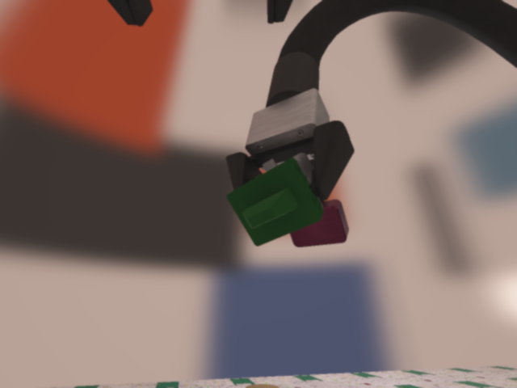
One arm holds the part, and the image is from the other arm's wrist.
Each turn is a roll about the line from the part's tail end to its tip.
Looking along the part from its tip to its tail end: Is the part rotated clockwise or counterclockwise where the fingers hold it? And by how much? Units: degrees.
Counterclockwise, 13 deg
